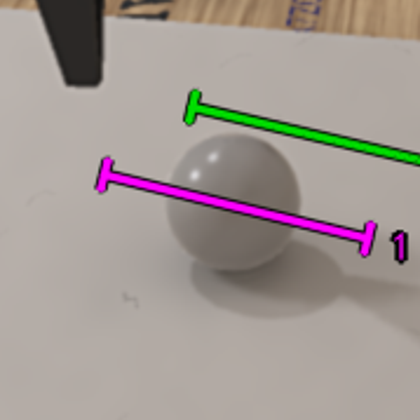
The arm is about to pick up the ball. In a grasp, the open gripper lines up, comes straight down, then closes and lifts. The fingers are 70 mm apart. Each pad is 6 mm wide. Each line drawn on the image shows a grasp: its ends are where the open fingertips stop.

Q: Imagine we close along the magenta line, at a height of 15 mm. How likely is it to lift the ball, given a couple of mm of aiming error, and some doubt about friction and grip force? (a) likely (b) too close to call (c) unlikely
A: a
